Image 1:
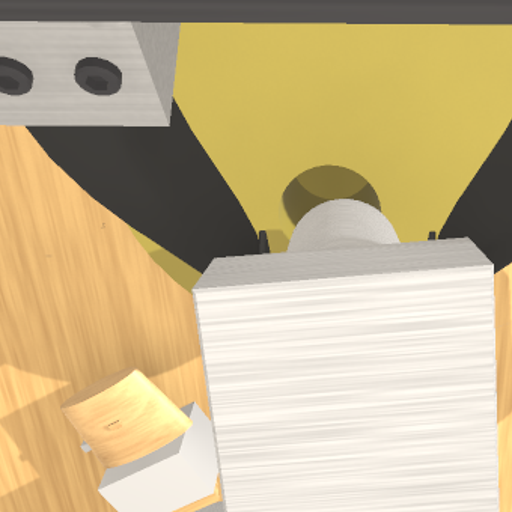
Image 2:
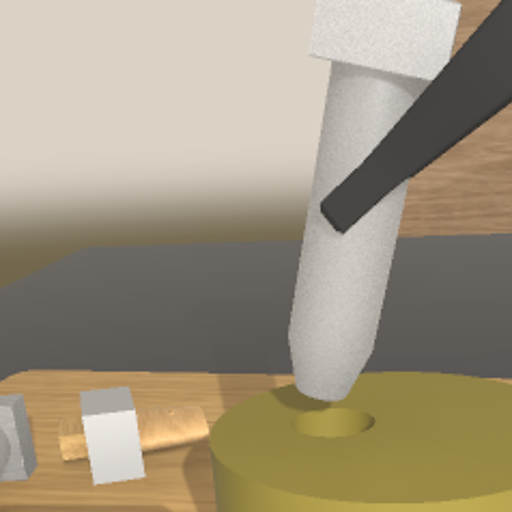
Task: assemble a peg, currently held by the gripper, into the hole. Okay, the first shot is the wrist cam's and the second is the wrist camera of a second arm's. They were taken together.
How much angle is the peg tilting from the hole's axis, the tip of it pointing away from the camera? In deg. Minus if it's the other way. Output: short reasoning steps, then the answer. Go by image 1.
If it were straight, the peg would be seen about 24° from end-on
It's seen about 11° from end-on
Its back end leans 24 - 11 = 13° nearer to the camera, so its tip points further from the camera
Final answer: +13

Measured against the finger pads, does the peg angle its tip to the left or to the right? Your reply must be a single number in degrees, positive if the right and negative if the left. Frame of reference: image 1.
-1

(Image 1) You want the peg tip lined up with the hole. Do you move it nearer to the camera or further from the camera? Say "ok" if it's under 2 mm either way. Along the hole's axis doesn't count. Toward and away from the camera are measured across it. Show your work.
Image 1: tip at [343, 241], hole at [330, 214]
Image 2: tip at [321, 390], hole at [333, 422]
Let g be the gap along the axis, d the offset away from image 1's camera, and s the offset to the right in image 1
s ≈ 4.2 mm
In image 1 it looks 7.4 mm out along the axis: 0.37 g + 0.93 d - 0.02 s = 7.4
In image 2 it looks 11.4 mm out along the axis: 0.94 g + 0.09 d - 0.32 s = 11.4
Solving: g = 13.3 mm, d = 2.8 mm
Final answer: nearer
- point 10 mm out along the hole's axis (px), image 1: [329, 228]
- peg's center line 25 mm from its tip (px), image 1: [344, 260]
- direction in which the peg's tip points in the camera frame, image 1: [-0.02, -0.29, 0.96]
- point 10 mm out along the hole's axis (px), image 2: [332, 395]
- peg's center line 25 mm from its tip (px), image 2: [334, 321]
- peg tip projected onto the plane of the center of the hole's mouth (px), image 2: [323, 425]
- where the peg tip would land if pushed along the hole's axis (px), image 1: [343, 224]
